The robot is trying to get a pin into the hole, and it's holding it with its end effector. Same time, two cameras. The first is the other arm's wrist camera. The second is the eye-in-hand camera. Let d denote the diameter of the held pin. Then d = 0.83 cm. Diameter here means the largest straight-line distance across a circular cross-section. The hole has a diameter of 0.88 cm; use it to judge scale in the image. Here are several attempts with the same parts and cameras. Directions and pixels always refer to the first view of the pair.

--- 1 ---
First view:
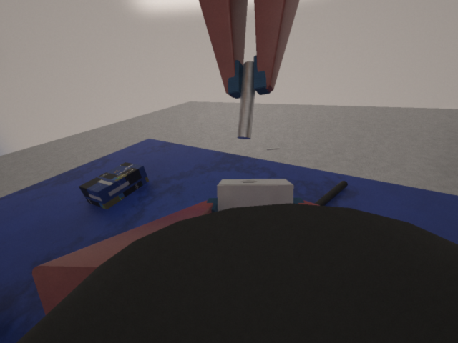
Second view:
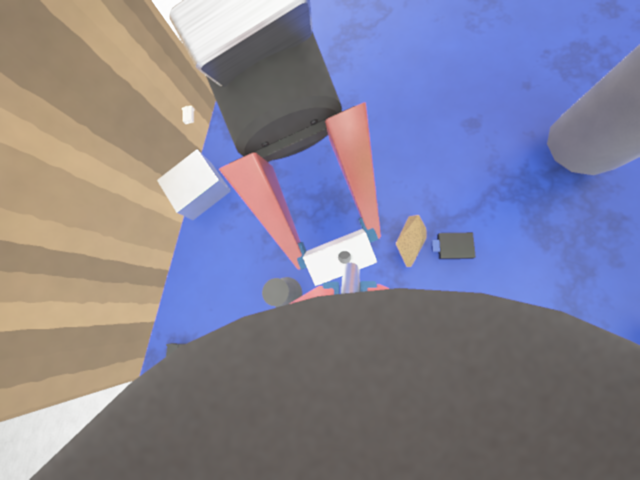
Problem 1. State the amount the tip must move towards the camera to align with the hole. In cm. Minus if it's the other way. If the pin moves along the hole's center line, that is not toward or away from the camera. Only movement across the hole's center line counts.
0.2
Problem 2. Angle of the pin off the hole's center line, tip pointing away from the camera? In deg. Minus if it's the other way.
-5.1
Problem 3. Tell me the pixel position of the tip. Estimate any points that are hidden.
(243, 138)
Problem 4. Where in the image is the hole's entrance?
(248, 181)

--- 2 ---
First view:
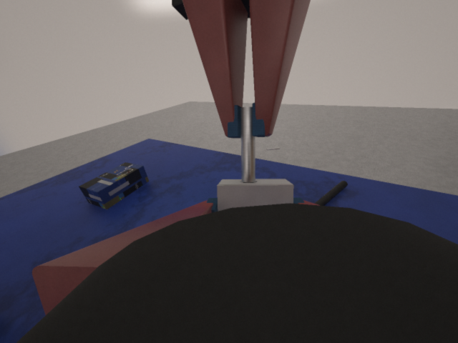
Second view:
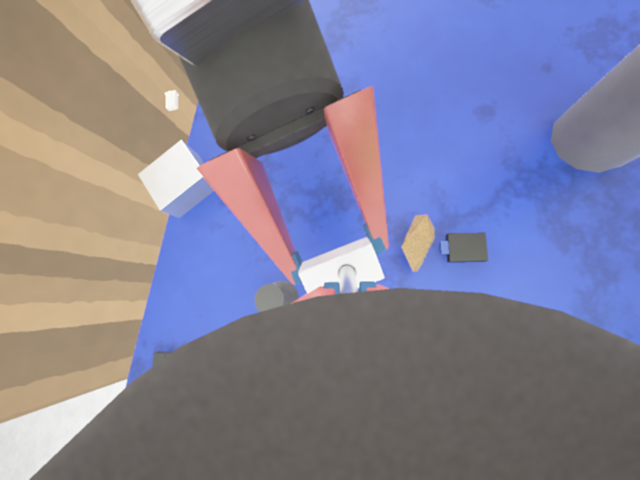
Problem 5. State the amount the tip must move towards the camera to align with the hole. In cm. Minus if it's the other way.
0.0
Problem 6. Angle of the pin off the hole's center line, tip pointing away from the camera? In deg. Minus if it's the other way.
0.0
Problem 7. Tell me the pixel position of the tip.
(248, 181)
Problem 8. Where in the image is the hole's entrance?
(248, 181)

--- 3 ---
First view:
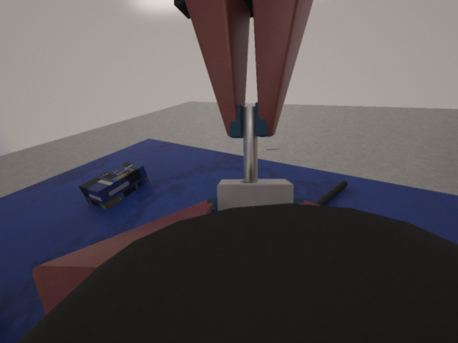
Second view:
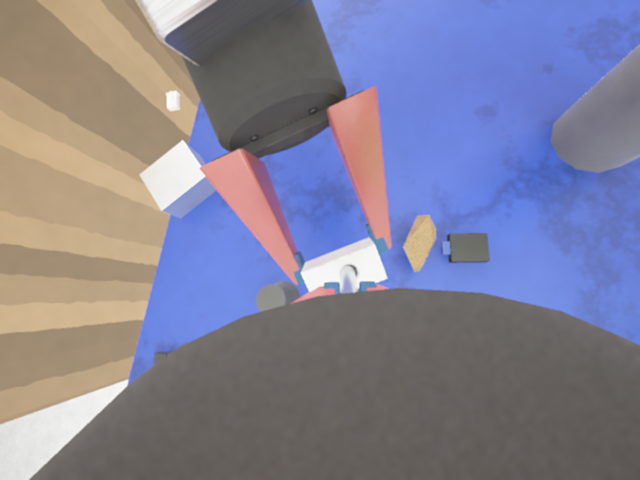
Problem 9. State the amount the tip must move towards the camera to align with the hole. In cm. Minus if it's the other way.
-0.1
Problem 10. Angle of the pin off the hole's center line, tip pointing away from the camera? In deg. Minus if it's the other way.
0.0
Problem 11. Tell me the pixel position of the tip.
(250, 181)
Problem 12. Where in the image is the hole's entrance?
(248, 181)

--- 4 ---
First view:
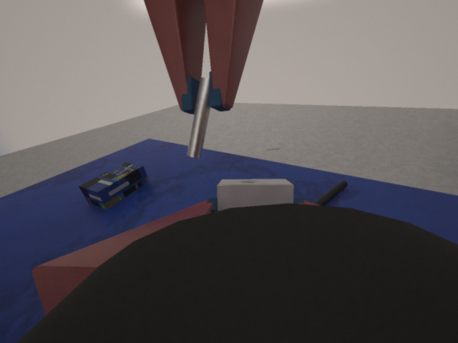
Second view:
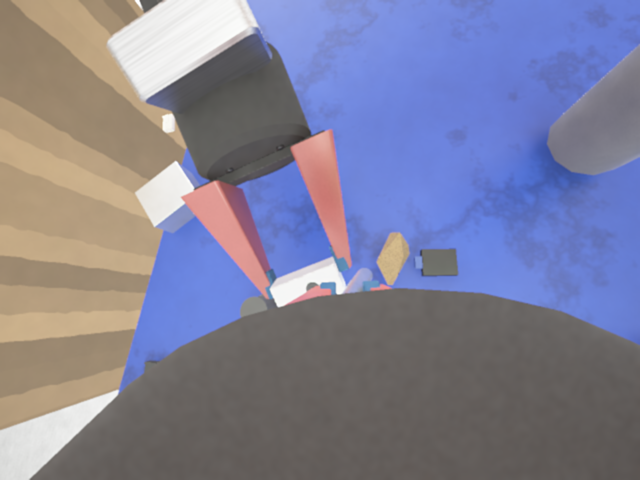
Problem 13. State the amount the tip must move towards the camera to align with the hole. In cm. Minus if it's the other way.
0.3
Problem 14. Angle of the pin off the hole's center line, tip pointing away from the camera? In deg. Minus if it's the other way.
8.5
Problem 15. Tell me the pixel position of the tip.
(193, 156)
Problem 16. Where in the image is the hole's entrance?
(248, 181)

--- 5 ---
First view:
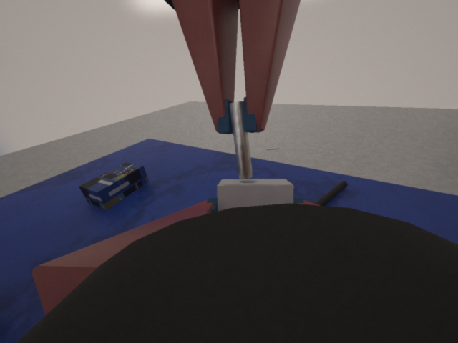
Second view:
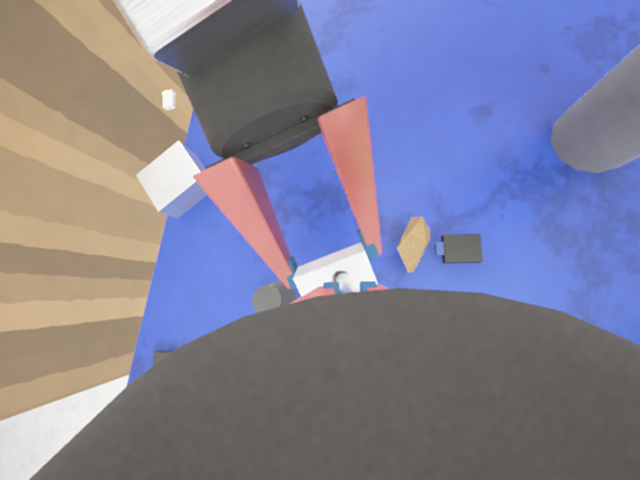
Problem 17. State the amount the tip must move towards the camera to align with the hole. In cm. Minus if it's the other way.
0.0
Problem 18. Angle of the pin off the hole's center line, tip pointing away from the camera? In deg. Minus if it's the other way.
8.5
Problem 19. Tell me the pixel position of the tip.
(245, 176)
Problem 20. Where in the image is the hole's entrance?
(248, 181)

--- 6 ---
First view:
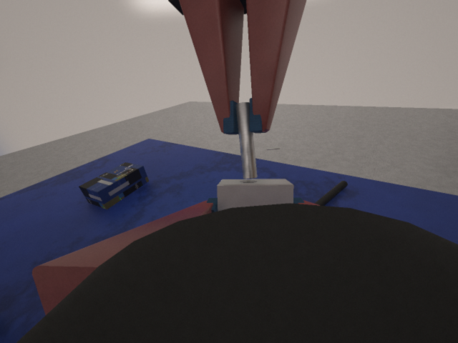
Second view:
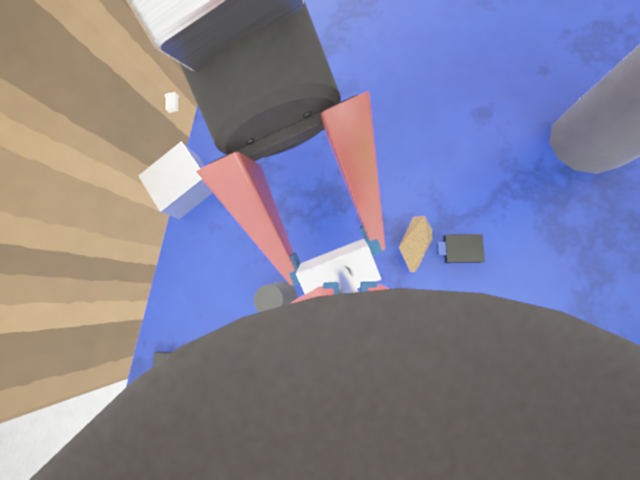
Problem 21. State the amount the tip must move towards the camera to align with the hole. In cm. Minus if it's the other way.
-0.2
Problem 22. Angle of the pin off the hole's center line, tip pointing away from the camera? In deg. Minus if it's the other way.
-1.8
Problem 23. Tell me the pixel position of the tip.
(250, 177)
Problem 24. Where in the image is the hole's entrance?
(248, 181)
